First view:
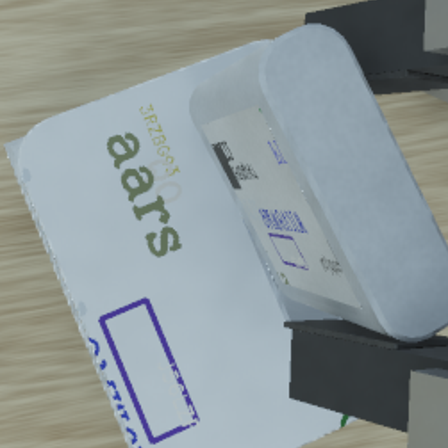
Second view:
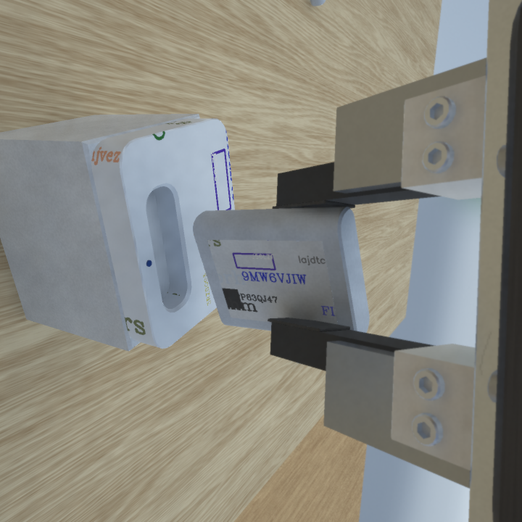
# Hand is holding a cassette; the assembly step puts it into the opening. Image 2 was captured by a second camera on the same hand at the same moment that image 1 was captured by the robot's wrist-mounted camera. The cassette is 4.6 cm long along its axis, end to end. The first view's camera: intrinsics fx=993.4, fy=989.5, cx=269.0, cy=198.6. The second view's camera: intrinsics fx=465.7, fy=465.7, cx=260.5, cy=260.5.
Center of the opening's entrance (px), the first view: x=290, y=222
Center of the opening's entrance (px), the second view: x=170, y=250
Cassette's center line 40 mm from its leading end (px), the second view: x=335, y=276
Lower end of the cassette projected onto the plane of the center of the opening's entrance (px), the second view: x=182, y=263
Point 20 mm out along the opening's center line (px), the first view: x=320, y=211
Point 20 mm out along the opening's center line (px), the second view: x=223, y=259
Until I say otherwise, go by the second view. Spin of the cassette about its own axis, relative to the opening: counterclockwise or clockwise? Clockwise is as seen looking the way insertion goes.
Counterclockwise
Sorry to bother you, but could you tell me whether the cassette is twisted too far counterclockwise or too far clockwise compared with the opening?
Counterclockwise
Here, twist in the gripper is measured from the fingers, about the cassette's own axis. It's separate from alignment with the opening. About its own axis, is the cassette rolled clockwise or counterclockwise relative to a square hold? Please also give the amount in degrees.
Counterclockwise, 30°
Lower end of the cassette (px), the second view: x=216, y=270
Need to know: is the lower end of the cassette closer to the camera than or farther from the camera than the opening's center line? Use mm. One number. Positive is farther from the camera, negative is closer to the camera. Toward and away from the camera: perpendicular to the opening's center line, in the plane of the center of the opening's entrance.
7.3
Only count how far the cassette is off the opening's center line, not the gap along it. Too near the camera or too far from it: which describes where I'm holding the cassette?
Too far from it.
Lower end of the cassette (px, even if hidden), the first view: x=266, y=187
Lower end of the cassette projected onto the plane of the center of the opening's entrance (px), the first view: x=251, y=196
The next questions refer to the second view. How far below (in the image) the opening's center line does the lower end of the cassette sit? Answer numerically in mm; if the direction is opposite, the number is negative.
3.6
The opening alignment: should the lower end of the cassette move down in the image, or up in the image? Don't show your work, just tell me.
Up
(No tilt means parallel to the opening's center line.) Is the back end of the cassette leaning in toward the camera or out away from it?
toward
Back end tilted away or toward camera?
toward
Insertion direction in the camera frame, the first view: [-0.20, 0.10, 0.97]
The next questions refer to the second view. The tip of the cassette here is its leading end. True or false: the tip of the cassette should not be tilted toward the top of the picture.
False
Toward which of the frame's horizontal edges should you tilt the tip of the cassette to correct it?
Toward the top edge
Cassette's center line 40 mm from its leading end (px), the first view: x=350, y=185
